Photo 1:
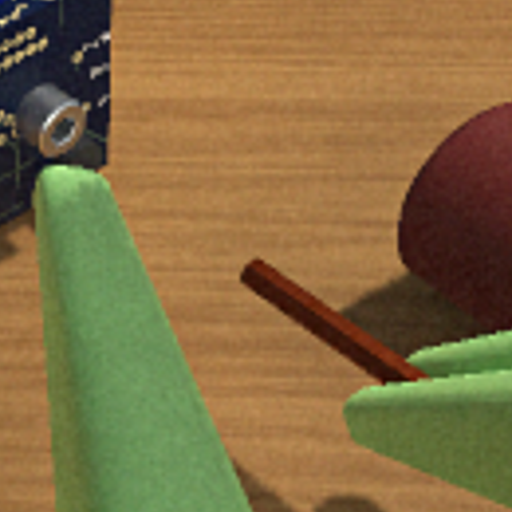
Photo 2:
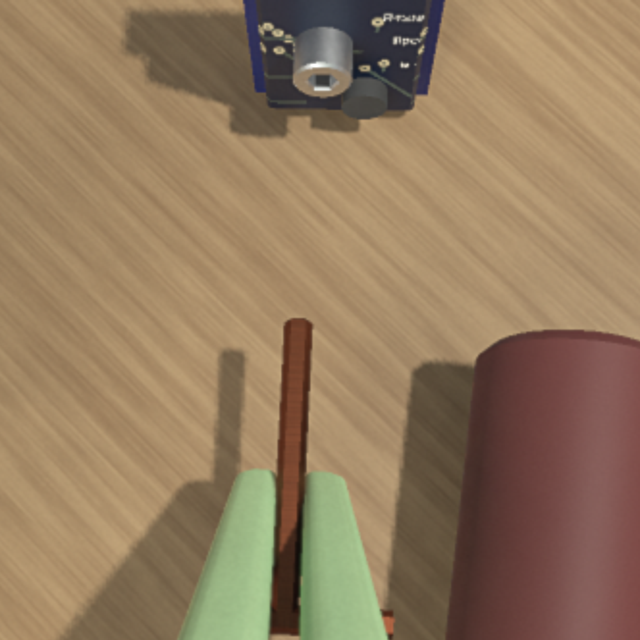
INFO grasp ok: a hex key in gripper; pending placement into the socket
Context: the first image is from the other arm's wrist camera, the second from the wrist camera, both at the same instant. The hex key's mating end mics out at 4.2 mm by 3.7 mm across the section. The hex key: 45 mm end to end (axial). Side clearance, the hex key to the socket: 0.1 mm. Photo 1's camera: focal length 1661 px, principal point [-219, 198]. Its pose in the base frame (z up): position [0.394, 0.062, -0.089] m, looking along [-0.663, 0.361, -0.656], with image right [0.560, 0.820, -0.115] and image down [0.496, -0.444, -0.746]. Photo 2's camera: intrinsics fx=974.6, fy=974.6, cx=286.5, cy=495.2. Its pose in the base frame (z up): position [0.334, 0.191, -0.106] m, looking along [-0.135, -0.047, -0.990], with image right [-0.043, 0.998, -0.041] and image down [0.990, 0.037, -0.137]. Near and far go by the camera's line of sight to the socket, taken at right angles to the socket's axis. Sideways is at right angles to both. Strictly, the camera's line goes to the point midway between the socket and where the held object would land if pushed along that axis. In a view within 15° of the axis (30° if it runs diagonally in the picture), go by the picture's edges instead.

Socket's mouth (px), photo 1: [64, 131]
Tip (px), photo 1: [249, 270]
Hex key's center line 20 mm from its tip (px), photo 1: [372, 357]
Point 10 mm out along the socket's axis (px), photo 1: [112, 164]
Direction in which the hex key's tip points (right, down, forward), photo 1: [-0.56, -0.50, 0.67]
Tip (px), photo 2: [298, 321]
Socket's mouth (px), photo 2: [322, 82]
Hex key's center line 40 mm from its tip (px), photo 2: [285, 597]
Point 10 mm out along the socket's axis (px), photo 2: [319, 144]
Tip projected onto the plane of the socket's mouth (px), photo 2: [309, 79]
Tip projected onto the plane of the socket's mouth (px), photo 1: [53, 132]
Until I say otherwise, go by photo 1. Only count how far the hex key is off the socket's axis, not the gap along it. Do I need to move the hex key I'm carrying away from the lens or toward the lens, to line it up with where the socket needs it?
I need to move it away from the lens.
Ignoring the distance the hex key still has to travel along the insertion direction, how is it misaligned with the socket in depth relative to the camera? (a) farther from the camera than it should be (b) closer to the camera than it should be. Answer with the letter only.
b
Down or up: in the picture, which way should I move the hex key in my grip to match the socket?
up
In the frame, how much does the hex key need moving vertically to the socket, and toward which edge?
1.1 mm, toward the top edge
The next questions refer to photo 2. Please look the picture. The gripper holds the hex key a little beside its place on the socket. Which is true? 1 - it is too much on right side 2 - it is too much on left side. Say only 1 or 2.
2
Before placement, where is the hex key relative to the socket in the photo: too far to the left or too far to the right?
It's too far to the left.
